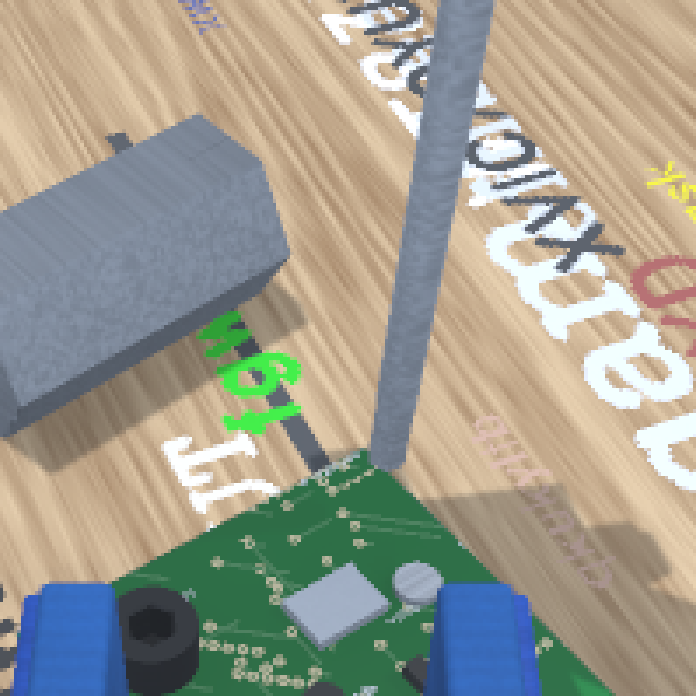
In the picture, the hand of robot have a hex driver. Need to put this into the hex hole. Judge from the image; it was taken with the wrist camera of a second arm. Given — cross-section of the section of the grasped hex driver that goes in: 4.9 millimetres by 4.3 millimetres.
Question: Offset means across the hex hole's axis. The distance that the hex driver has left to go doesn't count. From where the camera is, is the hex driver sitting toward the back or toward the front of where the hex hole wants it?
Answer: back
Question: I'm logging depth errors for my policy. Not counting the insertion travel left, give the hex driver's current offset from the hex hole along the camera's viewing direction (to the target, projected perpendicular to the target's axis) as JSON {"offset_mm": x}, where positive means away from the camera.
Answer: {"offset_mm": 25.2}
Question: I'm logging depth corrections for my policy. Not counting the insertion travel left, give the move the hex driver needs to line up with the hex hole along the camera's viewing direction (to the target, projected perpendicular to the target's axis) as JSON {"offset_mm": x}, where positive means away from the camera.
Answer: {"offset_mm": -25.2}
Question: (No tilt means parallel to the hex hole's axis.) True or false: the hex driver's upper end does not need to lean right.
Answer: true
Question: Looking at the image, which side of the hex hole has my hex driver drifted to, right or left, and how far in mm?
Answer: Right, 27.7 mm
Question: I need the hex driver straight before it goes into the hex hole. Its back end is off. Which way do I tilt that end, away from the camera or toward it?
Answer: Away from the camera.
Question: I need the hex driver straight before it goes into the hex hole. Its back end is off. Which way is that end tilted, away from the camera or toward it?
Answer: Toward the camera.
